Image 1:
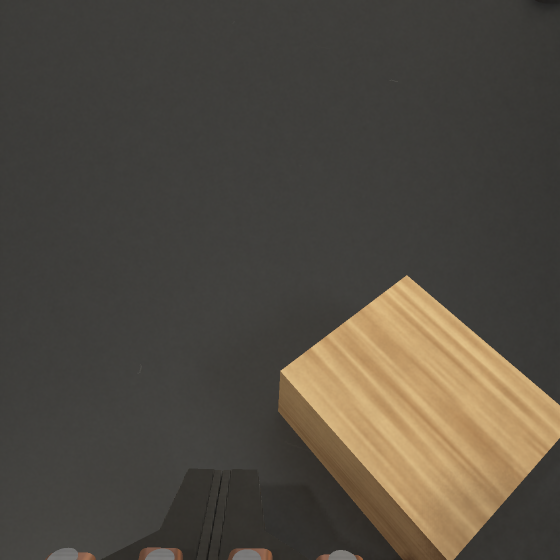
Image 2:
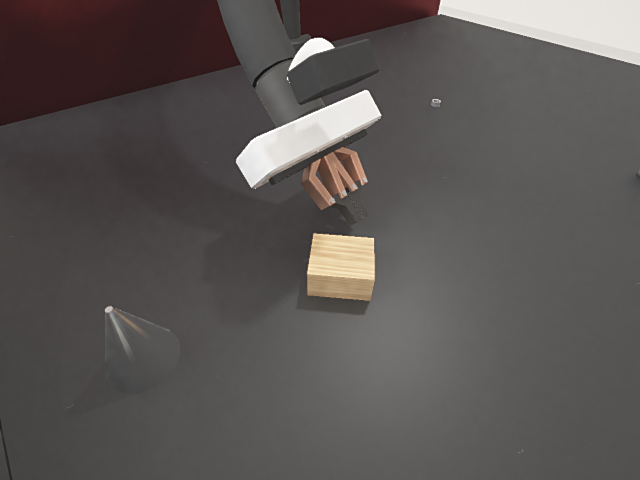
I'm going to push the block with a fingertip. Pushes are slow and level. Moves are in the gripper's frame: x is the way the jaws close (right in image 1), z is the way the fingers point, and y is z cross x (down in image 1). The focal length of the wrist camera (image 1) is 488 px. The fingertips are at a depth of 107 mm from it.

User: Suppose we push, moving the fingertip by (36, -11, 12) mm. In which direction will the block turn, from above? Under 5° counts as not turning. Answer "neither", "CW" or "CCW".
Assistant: neither

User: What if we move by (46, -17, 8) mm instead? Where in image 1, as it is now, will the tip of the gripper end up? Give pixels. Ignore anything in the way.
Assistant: (428, 406)

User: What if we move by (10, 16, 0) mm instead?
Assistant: (265, 557)
